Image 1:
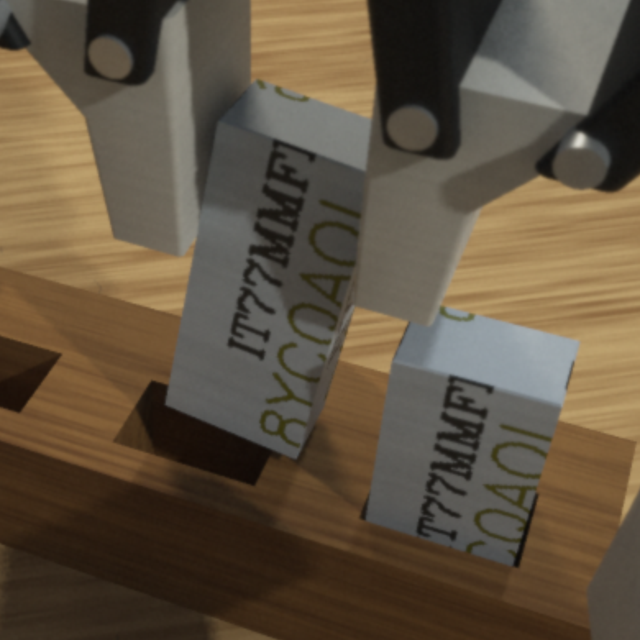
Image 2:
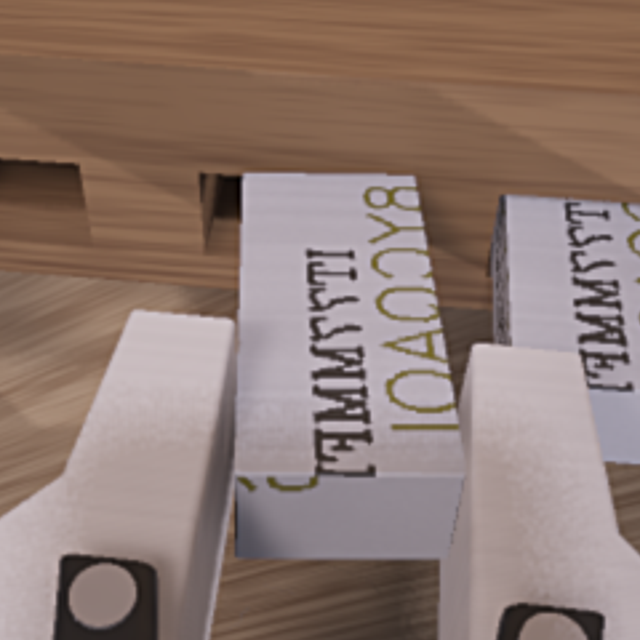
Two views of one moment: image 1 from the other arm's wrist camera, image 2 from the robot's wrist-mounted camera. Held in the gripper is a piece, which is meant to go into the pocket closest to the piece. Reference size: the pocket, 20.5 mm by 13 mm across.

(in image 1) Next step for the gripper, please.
Swing the piece's tail end 8 degrees left, pivoting on its tip. Move the piece 6 mm left and 2 mm closer to the camera. Then slide it straight in.
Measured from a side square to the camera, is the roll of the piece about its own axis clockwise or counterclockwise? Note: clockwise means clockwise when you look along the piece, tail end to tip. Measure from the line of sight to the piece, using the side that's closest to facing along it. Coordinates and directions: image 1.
clockwise
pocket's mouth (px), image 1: [200, 430]
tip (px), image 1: [245, 407]
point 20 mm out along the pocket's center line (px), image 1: [201, 320]
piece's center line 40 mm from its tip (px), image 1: [308, 154]
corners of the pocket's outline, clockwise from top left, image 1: [151, 379], [287, 419], [254, 486], [112, 442]
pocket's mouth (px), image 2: [286, 221]
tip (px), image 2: [326, 215]
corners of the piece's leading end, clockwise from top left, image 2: [243, 171], [413, 174], [403, 255], [243, 253]
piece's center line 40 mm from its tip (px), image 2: [344, 485]
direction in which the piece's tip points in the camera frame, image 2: [-0.02, -0.66, 0.75]
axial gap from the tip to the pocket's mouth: 3 mm
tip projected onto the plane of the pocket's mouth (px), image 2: [328, 199]
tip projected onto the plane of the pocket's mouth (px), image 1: [244, 421]
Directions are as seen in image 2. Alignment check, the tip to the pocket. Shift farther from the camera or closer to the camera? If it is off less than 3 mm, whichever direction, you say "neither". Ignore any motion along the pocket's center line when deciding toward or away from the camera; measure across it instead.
farther
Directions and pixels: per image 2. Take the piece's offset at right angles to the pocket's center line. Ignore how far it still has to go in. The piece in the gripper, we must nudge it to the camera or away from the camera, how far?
Away from the camera, 4 mm.
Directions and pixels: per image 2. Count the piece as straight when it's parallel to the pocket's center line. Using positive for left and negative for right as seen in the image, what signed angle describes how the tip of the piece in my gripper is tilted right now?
7°
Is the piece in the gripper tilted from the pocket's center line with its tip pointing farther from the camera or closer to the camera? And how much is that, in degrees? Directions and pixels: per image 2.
farther, 6 degrees
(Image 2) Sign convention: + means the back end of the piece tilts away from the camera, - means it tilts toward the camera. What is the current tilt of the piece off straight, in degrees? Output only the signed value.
-6
